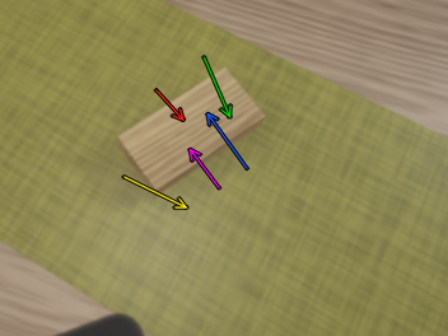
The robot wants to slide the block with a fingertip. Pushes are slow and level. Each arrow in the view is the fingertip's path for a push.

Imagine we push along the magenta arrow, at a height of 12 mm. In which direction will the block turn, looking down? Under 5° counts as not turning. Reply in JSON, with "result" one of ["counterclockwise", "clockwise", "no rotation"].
{"result": "clockwise"}
